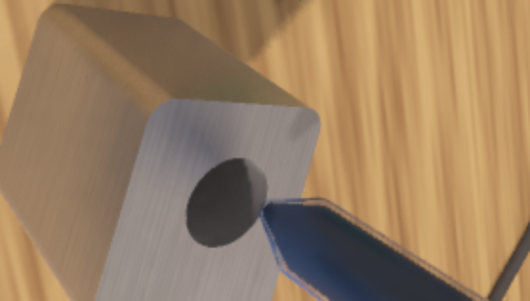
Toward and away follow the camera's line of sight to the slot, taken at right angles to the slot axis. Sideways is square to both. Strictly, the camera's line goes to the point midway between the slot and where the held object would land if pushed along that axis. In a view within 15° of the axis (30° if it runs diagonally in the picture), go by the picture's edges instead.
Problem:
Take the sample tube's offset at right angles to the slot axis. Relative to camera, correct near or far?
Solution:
Near
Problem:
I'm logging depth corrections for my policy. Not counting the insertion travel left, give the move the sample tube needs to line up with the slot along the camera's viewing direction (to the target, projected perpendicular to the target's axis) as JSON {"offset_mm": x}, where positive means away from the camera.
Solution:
{"offset_mm": -1.2}
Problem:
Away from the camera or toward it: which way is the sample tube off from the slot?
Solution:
away
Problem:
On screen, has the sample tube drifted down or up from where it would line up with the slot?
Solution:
Up
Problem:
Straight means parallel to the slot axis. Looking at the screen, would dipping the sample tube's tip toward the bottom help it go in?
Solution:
No
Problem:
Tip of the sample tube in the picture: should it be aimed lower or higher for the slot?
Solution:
higher
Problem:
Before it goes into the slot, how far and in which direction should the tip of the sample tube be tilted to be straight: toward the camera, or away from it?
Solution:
2° away from the camera
